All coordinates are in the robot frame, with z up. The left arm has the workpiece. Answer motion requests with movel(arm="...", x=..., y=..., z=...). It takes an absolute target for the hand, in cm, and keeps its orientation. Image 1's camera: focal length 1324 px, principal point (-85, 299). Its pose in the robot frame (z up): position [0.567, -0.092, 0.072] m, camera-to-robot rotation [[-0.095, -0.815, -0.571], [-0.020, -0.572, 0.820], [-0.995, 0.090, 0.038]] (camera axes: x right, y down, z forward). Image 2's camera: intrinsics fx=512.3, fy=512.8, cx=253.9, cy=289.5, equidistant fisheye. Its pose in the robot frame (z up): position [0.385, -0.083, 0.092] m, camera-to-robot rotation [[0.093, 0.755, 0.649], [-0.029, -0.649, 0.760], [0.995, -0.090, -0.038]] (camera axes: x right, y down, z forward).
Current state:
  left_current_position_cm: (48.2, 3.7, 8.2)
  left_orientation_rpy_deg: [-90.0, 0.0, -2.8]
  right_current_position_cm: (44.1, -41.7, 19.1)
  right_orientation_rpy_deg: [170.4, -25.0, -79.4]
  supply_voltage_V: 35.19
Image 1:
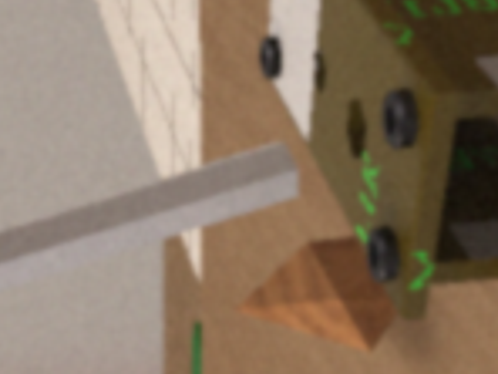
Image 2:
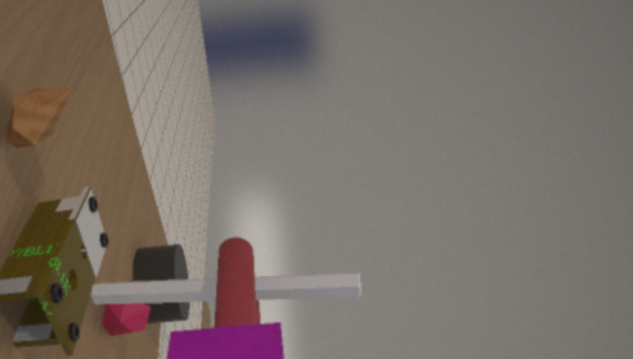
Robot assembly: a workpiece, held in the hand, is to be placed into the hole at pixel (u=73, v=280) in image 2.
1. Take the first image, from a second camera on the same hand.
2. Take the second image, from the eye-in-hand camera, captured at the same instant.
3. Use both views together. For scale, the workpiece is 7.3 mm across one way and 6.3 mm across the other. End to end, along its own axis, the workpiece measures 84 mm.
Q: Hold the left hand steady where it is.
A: movel(arm="left", x=48.2, y=3.7, z=8.2)
